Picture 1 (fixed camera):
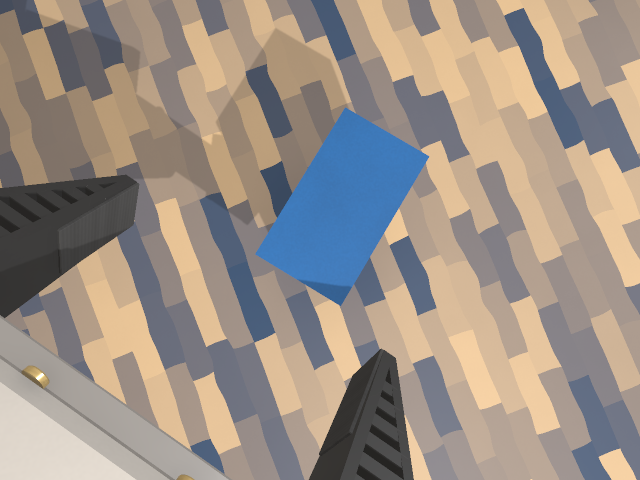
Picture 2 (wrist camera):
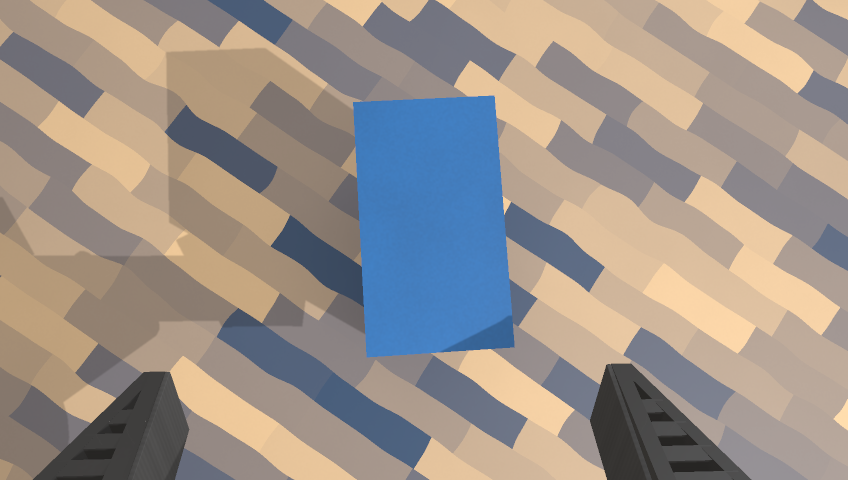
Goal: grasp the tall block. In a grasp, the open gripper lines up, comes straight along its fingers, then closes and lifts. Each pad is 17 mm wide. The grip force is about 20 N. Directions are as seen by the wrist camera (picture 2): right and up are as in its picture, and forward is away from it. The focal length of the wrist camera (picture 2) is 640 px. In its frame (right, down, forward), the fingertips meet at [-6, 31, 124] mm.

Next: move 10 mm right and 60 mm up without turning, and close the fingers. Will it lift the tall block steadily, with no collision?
No.
